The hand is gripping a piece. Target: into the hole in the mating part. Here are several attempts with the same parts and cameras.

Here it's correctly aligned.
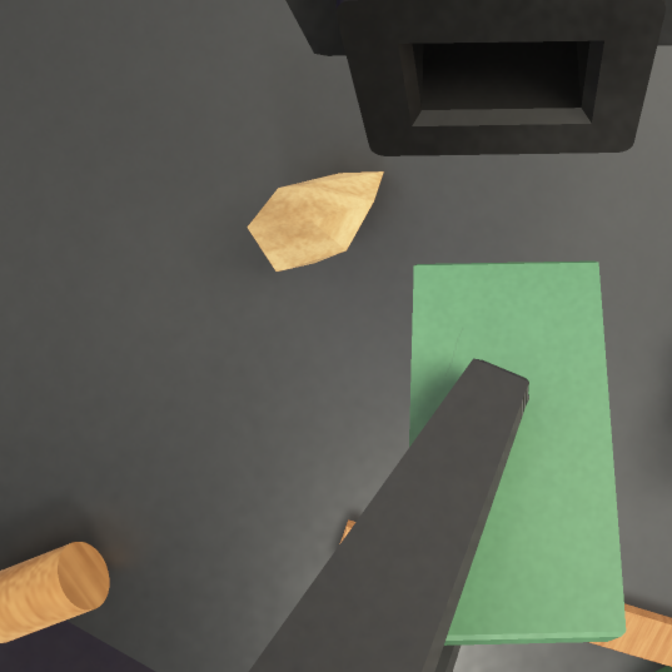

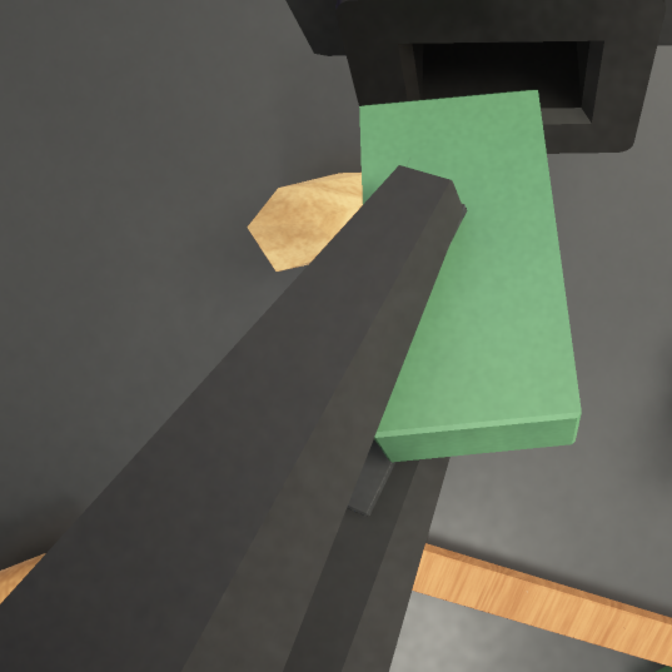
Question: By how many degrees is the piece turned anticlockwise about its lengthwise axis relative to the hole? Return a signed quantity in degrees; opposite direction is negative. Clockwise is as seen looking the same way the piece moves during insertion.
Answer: +1.6

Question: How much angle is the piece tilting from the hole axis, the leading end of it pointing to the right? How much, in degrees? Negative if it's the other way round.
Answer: -4.2

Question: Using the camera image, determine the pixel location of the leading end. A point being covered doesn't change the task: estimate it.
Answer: (452, 124)

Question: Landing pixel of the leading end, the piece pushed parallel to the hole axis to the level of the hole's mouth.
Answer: (453, 60)

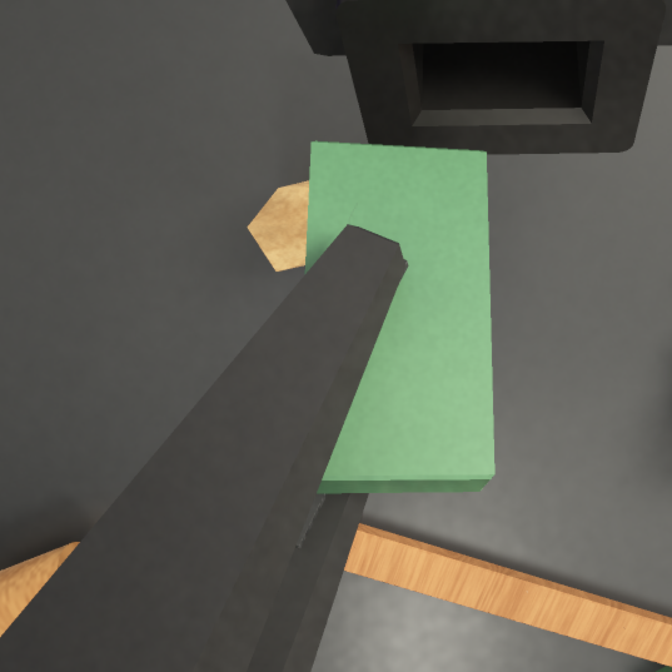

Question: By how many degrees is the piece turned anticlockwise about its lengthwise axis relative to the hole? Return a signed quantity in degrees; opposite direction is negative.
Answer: -8.5

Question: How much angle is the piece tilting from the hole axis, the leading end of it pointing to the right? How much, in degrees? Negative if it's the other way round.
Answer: -0.9

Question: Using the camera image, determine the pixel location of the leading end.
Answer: (399, 167)

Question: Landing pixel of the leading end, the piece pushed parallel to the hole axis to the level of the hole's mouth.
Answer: (402, 86)
